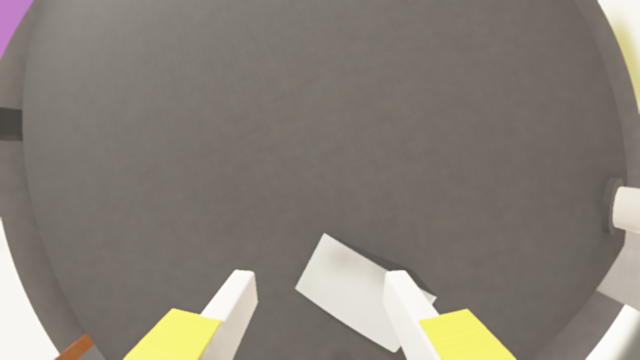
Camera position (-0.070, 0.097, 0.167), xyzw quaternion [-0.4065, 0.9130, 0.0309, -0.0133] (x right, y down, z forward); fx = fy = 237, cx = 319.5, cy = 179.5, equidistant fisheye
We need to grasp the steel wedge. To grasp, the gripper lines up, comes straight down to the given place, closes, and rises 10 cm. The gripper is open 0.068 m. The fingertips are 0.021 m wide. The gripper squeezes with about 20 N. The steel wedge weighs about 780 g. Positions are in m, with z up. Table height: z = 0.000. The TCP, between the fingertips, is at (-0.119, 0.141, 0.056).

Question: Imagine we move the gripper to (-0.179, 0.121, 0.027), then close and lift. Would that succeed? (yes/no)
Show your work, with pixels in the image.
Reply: Open fingertips: (350, 307) and (439, 297)
Their height above the table: 0.027 m
Way in: clear.
The fingers overlap it by 0.017 m from their tips.
They meet a corner or a slope.
That's too steep for friction to hold.
Answer: no

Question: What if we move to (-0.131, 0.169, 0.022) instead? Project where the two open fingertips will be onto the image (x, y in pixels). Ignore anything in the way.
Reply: (254, 296) and (350, 298)

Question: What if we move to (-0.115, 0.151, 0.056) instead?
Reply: (239, 291) and (364, 294)

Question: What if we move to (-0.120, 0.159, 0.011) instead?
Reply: (256, 271) and (349, 273)

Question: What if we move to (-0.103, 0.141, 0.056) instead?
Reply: (235, 266) and (364, 269)

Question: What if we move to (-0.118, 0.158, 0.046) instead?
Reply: (241, 292) and (356, 296)

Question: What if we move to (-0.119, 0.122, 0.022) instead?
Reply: (289, 245) and (392, 244)
